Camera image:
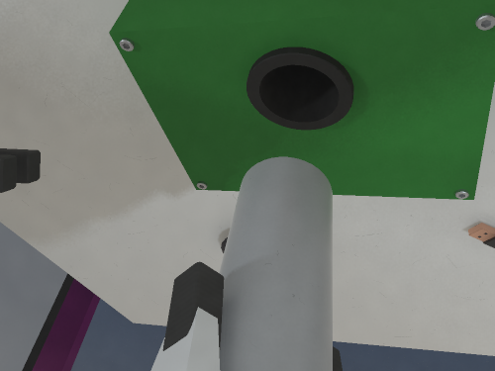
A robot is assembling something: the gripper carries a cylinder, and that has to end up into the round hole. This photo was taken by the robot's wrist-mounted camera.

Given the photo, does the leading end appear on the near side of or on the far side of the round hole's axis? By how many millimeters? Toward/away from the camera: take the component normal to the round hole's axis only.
Far side, 3.2 mm
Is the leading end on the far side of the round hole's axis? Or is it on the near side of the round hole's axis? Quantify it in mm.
Far side, 3.2 mm
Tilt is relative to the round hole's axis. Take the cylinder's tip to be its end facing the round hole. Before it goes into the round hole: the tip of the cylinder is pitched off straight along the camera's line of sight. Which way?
Away from the lens
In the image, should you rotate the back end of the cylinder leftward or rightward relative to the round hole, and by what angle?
Leftward, 2°
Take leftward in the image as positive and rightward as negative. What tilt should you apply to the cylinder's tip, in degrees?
-2°
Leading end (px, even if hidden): (286, 190)
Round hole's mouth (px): (298, 95)
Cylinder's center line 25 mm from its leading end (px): (279, 246)
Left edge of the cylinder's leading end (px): (247, 183)
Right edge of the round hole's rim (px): (338, 102)
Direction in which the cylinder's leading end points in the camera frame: [0.13, -0.54, 0.83]
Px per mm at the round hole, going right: 2.7
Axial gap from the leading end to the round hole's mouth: 40.5 mm
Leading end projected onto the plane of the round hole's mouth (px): (303, 102)
